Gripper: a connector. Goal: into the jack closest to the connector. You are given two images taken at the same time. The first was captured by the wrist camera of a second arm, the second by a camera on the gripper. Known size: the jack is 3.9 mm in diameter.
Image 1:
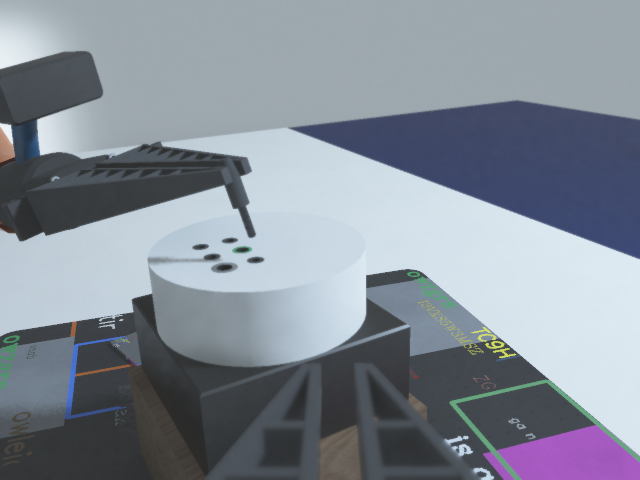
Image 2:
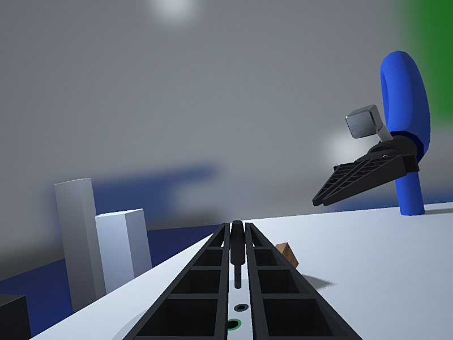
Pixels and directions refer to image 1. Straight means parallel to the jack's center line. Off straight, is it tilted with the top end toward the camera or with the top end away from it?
Top away
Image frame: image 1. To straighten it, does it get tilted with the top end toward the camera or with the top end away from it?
Top toward
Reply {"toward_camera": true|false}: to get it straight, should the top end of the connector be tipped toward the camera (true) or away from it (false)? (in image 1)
{"toward_camera": true}
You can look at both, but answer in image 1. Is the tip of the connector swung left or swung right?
It's swung right.
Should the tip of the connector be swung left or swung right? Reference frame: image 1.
It should be swung left.
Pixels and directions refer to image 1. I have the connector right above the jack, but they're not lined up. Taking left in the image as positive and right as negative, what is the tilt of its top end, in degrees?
15°
